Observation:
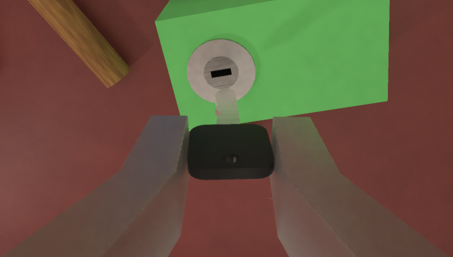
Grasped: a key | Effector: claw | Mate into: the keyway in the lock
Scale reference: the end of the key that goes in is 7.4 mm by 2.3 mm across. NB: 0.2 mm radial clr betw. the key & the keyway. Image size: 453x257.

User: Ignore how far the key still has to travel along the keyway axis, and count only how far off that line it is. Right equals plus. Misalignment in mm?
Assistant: 1.6 mm

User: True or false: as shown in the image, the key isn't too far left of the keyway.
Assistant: True

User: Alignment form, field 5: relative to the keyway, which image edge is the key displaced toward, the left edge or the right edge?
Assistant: Right edge

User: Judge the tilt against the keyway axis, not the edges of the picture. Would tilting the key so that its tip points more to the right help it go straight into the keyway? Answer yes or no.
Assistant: yes

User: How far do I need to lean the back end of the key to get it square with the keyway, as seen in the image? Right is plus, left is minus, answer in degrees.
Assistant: -3°

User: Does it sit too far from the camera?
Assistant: Yes.

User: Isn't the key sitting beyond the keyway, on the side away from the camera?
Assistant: Yes

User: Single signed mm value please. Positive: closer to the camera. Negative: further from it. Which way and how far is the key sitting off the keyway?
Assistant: -2.8

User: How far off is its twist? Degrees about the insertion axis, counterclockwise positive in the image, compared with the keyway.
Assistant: -11

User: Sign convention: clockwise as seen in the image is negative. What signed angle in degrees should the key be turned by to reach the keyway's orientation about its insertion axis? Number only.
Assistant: 11

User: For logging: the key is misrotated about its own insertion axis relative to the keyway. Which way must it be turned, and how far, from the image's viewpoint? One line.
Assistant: counterclockwise 11 degrees
